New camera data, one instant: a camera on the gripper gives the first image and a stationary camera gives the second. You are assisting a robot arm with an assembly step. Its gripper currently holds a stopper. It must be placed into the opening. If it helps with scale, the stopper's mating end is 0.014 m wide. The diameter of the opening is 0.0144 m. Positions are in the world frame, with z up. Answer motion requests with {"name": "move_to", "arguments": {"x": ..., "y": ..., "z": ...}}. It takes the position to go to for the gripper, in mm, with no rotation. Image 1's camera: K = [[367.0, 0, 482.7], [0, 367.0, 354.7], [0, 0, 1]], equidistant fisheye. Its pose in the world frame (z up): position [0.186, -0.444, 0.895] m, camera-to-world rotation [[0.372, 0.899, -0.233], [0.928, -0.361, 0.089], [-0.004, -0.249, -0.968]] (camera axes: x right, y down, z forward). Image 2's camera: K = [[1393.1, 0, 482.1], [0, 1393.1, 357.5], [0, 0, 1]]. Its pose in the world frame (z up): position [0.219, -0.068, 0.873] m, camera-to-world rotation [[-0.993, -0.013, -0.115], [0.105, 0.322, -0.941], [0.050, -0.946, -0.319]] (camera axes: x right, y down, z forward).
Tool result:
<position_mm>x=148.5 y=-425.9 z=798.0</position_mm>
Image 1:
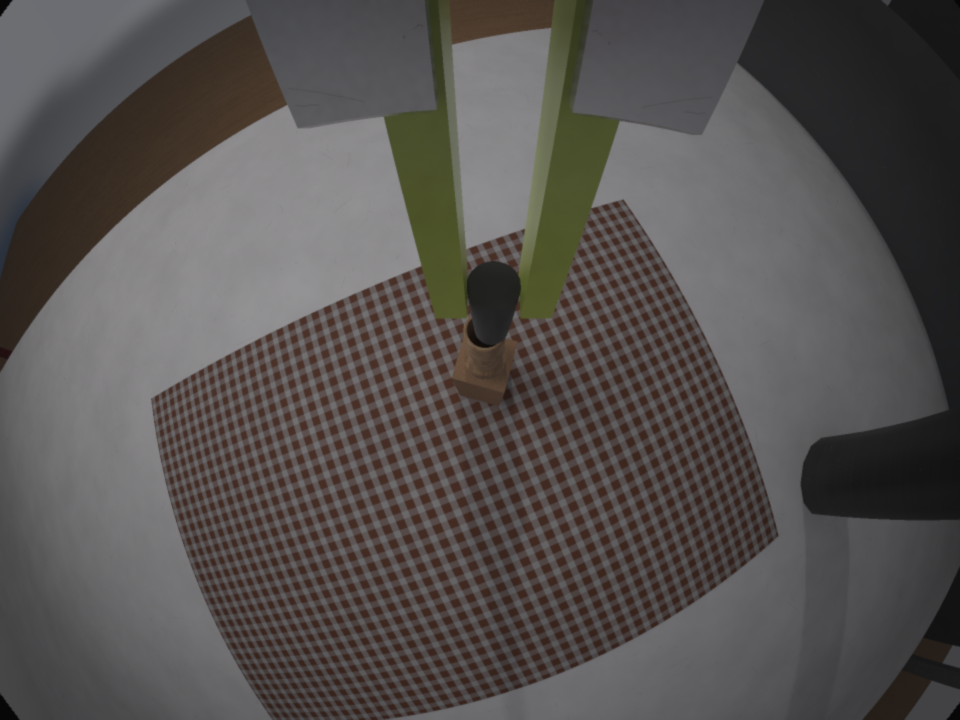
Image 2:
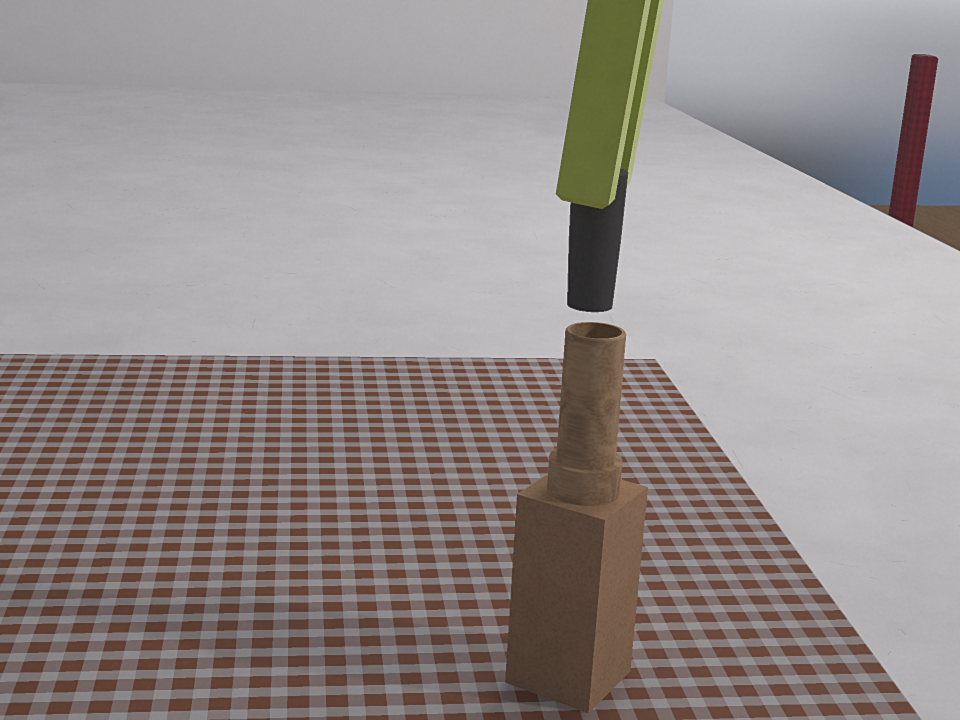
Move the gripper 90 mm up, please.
{"name": "move_to", "arguments": {"x": 148.5, "y": -425.9, "z": 888.0}}
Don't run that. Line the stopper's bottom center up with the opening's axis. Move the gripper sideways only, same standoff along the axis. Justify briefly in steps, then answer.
Now at x=148.5 y=-425.9 z=798.0
Move by x=-2.6 y=-1.5 z=0.0
x: 148.5 - 2.6 = 145.9
y: -425.9 - 1.5 = -427.4
z: 798.0 + 0.0 = 798.0
Answer: {"name": "move_to", "arguments": {"x": 145.9, "y": -427.4, "z": 798.0}}
